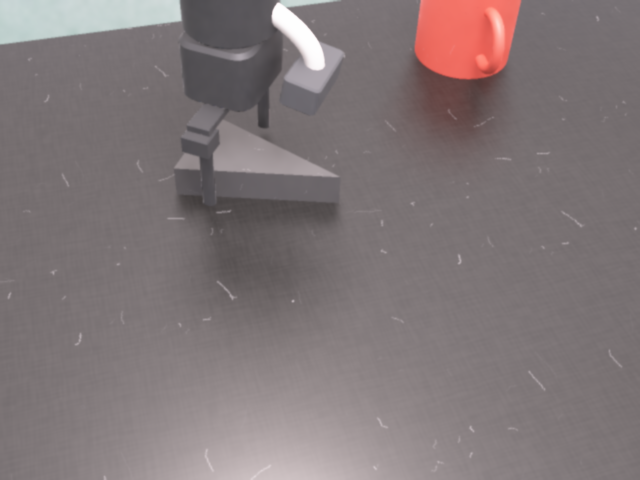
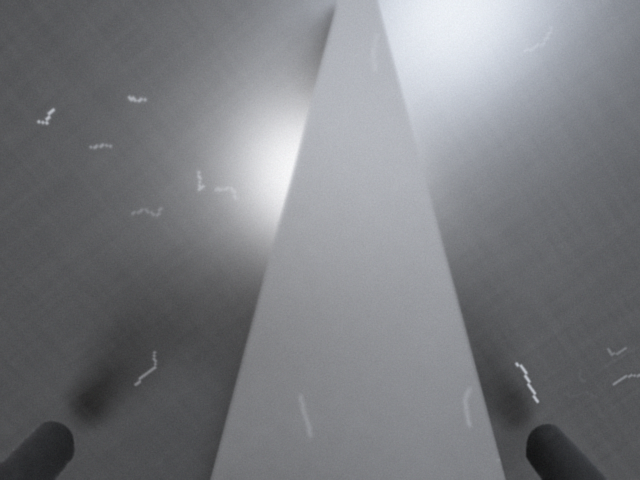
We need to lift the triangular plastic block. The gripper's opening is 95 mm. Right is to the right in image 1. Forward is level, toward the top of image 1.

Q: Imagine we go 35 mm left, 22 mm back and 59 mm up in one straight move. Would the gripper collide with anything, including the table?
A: No.
